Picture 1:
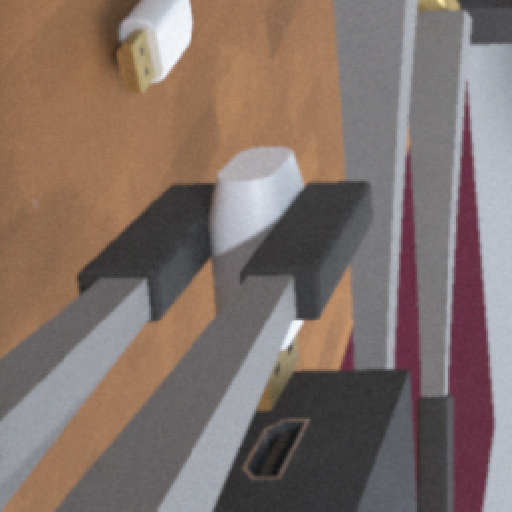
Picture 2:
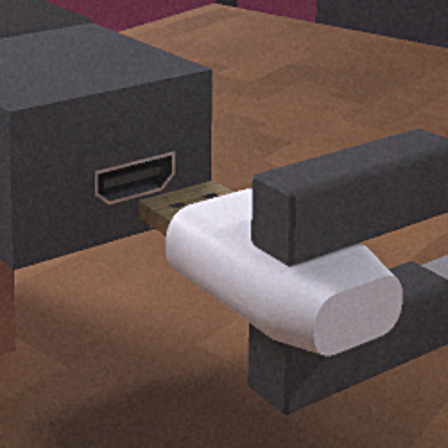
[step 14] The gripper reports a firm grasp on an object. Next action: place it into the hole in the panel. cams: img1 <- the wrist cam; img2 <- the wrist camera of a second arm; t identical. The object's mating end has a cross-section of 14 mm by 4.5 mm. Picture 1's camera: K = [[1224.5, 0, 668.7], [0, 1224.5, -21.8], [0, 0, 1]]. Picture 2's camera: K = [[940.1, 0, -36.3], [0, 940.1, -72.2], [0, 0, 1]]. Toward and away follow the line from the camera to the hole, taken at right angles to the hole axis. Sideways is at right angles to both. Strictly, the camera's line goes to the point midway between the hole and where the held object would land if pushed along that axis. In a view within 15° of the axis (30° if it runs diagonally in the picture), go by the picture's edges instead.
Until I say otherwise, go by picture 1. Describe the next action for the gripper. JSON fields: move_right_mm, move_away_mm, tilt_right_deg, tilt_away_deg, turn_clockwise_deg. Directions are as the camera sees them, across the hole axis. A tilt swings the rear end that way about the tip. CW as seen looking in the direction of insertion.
{"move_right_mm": 0.0, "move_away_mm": 0.0, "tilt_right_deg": -1, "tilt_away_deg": 0, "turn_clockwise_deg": 0}
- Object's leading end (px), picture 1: (269, 386)
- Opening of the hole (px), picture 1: (274, 448)
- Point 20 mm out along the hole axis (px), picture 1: (265, 322)
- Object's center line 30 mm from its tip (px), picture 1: (257, 191)
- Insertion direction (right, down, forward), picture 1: [0.01, 0.98, 0.19]
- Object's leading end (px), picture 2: (175, 203)
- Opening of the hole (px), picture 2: (135, 179)
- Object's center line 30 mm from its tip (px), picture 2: (331, 298)
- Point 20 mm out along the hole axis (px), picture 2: (221, 231)
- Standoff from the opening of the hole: 10.0 mm
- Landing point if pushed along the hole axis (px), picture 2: (135, 179)
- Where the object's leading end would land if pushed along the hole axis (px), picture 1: (274, 448)
